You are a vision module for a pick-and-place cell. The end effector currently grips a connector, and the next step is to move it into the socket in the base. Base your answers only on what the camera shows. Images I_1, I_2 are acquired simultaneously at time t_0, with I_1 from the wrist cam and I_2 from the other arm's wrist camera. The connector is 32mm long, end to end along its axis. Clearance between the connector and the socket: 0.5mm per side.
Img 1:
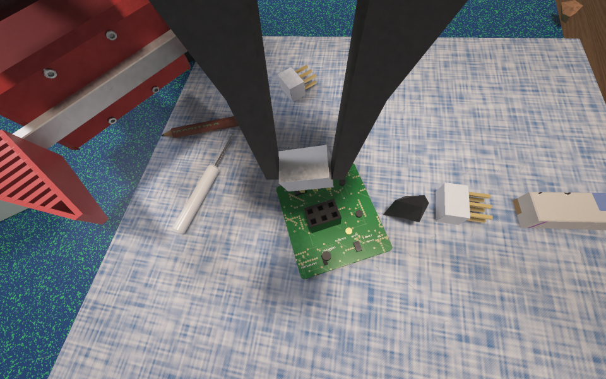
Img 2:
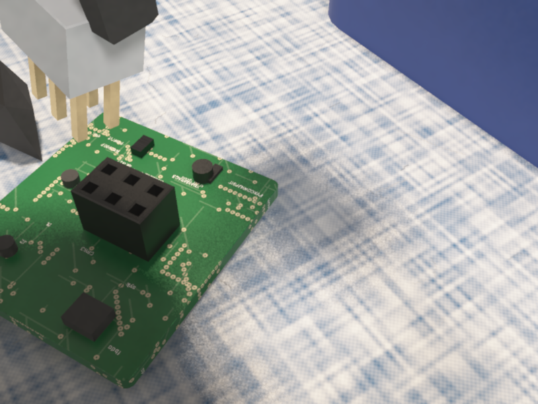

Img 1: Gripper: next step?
Tilt the connector's top 9° right and 6° away from the camera, pivoting on its tip. Twist it 17° counterclockwise, as seen from its top. Shift the connector 2.1 mm right and 8.1 mm toward the camera. Then guide it straight in.
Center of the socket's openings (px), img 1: (322,212)
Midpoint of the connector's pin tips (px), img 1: (315,183)
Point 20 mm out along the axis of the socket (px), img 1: (321,202)
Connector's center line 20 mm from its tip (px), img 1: (308,172)
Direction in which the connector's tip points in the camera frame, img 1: [0.24, 0.27, 0.93]
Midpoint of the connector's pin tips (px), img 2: (75,109)
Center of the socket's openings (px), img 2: (122,187)
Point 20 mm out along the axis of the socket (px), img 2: (109,132)
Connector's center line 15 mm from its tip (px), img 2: (72,54)
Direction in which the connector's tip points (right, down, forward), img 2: [-0.19, 0.64, 0.74]
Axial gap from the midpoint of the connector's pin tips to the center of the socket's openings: 33.5 mm
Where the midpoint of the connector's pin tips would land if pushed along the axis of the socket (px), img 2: (103,208)
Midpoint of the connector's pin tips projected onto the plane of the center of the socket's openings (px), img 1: (318,202)
